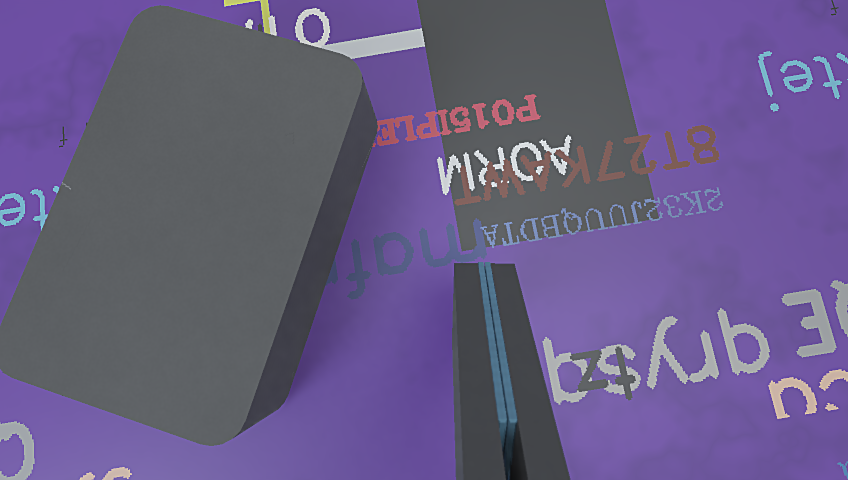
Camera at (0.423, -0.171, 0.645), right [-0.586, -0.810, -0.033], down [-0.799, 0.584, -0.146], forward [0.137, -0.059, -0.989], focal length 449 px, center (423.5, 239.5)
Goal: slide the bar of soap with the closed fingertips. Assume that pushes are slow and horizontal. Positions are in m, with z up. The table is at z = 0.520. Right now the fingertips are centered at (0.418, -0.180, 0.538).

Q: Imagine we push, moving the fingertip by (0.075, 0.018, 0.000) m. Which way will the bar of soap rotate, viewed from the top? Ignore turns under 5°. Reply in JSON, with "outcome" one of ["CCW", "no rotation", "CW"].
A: {"outcome": "CCW"}
